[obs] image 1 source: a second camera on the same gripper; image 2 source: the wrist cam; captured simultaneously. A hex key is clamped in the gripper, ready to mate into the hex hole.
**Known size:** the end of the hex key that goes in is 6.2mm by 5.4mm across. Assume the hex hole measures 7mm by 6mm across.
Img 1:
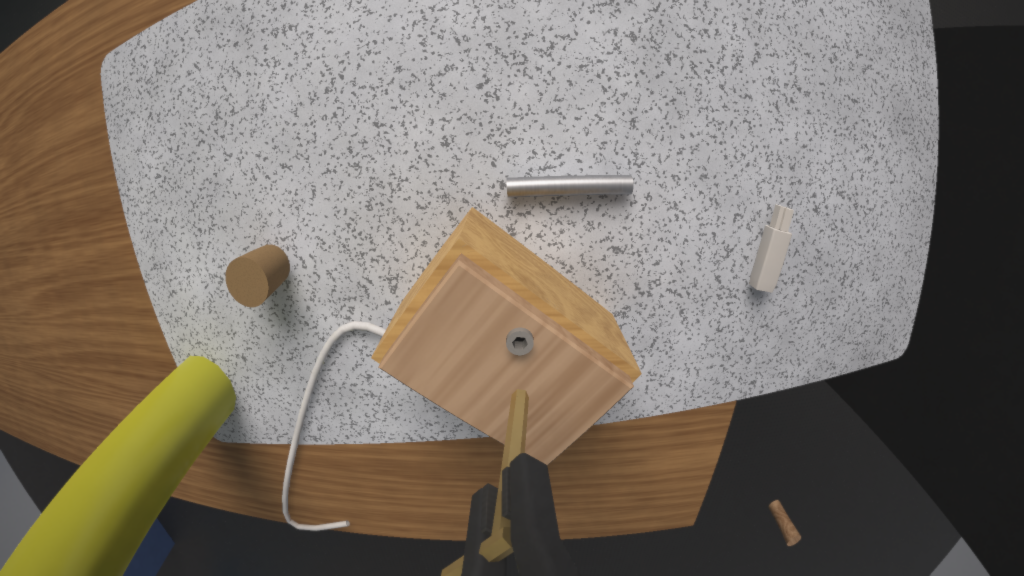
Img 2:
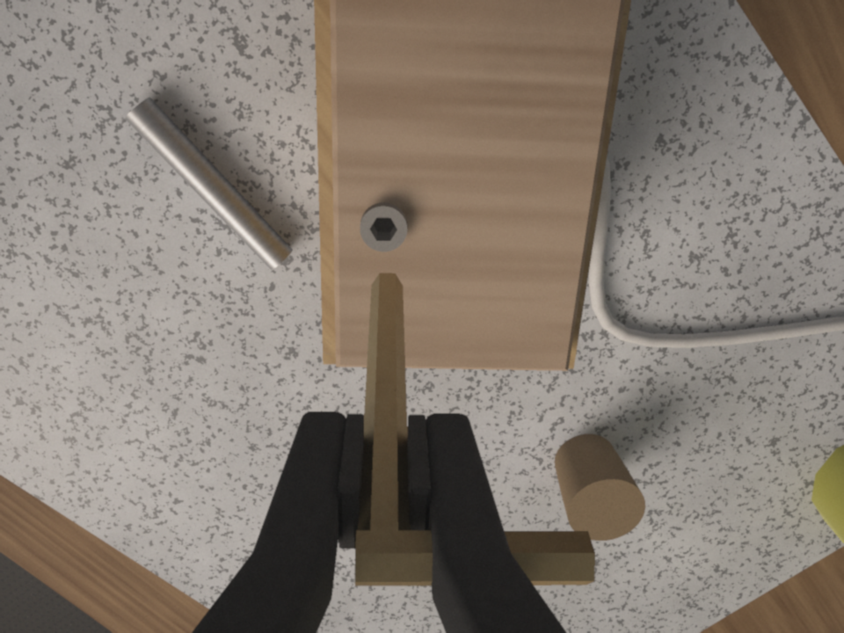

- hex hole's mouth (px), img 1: (519, 343)
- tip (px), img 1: (520, 395)
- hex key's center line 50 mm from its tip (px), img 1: (509, 494)
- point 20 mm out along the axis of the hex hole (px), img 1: (521, 368)
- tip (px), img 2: (387, 284)
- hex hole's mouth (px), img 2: (383, 229)
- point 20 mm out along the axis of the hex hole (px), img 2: (382, 256)
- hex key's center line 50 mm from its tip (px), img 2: (385, 457)
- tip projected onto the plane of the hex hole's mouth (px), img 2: (388, 228)
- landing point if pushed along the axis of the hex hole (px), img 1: (518, 345)

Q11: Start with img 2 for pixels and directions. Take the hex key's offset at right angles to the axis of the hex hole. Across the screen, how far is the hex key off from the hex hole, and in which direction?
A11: 1.3 mm to the right

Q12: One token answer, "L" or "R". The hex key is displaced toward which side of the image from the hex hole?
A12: R

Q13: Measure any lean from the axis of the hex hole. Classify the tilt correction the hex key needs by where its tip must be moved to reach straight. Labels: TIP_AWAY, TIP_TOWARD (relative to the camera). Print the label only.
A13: TIP_AWAY

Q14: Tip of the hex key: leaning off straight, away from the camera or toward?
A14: Toward
